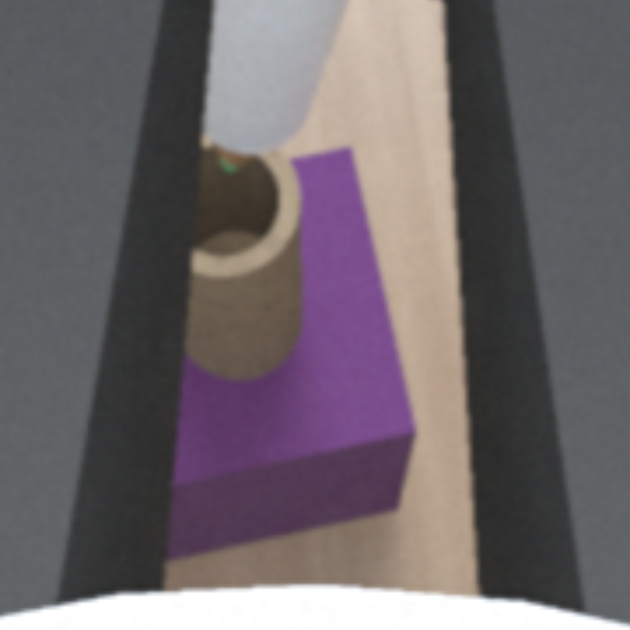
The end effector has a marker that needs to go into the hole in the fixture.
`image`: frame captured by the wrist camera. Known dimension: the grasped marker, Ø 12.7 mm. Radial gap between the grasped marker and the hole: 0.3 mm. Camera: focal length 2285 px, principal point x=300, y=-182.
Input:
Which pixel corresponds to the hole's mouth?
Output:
x=223, y=199
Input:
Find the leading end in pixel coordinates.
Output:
x=230, y=166
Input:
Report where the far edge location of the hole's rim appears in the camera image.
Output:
x=215, y=144
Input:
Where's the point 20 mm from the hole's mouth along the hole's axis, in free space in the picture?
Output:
x=216, y=150
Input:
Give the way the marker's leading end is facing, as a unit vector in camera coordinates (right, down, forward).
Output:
[-0.10, 0.40, 0.91]
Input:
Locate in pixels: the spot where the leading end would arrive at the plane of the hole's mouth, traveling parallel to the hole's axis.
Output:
x=233, y=188
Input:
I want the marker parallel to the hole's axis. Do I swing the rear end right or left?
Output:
left
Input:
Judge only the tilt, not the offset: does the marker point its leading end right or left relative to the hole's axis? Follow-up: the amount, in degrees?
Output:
left, 6 degrees
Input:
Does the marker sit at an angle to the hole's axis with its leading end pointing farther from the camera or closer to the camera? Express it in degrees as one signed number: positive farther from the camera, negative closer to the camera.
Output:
2
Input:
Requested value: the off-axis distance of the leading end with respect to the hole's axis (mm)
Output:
2 mm
